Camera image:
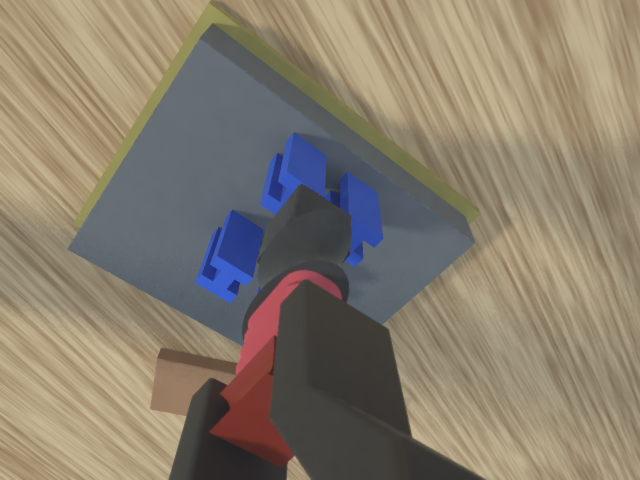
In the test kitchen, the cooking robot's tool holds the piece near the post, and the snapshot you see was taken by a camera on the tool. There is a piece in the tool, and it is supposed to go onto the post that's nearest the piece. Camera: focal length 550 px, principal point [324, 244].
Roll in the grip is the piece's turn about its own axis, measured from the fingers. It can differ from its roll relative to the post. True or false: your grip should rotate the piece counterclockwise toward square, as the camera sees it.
False
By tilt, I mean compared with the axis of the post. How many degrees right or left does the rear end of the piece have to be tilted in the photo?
3° right.
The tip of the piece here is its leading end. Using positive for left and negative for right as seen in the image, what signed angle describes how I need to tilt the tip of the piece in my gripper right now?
3°
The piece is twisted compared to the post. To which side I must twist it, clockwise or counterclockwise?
Clockwise
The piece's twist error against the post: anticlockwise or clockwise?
The twist error is anticlockwise.
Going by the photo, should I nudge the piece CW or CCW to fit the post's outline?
Nudge it 2° CW.
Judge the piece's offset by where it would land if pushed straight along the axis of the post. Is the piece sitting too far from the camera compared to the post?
Yes
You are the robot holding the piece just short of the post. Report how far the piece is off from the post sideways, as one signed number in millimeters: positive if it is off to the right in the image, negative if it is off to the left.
+6.6 mm
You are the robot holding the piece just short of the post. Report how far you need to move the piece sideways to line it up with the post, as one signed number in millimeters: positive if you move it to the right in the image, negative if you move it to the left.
-6.6 mm
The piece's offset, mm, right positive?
6.6 mm
